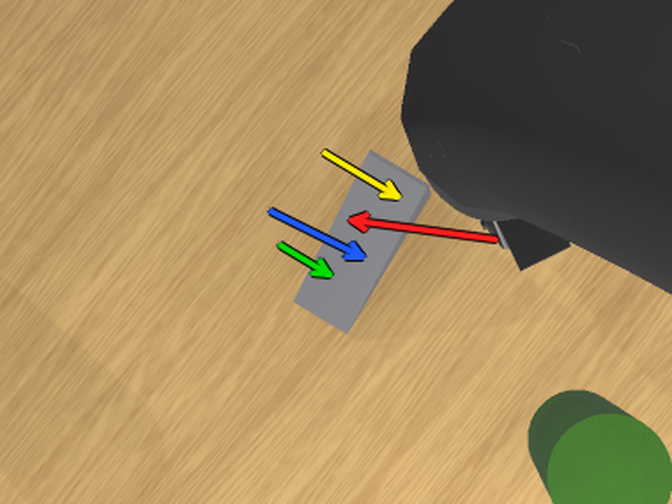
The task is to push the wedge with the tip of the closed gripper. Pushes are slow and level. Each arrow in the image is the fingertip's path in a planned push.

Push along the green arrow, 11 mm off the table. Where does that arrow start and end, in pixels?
From (280, 245) to (328, 274)

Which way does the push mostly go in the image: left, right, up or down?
right

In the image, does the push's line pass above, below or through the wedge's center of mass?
Below it

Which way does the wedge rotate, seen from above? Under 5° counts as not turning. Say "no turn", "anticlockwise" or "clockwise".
anticlockwise
